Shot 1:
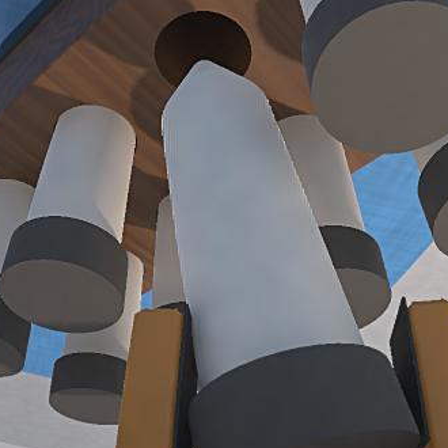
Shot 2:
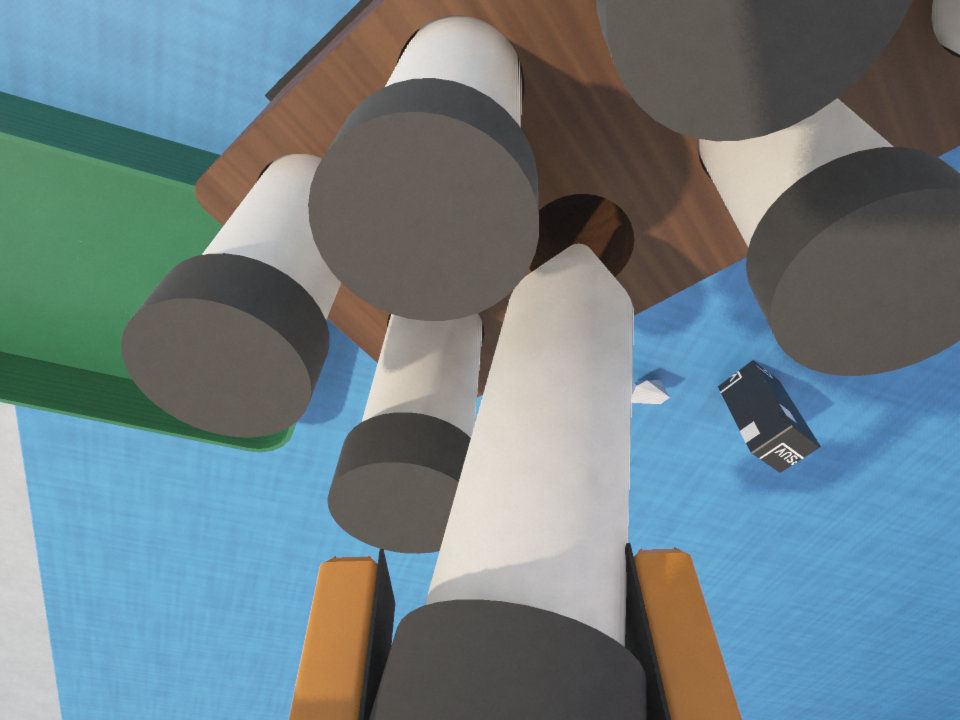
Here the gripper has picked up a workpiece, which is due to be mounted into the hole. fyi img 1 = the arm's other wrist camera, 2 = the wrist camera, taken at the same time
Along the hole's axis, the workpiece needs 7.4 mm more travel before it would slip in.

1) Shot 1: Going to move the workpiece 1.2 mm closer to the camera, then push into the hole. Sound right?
No. Swing the workpiece's rear end 8° left and 2° farther from the camera, pivoting on its tip. Then make that move, and push it straight in.
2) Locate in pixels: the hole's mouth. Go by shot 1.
(202, 54)
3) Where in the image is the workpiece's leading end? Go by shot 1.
(203, 70)
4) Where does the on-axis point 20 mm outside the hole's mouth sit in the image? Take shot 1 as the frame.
(201, 91)
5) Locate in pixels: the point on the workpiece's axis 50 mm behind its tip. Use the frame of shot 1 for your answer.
(232, 182)
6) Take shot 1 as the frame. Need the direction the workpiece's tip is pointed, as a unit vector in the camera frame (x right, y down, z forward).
[-0.23, -0.60, 0.77]
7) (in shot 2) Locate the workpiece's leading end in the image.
(578, 255)
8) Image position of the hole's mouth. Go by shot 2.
(577, 245)
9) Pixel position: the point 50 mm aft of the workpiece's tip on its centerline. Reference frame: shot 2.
(558, 388)
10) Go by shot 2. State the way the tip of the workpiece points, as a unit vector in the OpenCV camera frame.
[0.20, -0.66, 0.72]
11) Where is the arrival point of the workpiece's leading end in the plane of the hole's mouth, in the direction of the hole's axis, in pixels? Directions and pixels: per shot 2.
(577, 241)
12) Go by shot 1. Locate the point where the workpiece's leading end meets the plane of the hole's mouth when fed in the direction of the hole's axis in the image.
(204, 57)
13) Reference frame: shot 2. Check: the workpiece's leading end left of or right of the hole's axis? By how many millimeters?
left, 0.1 mm
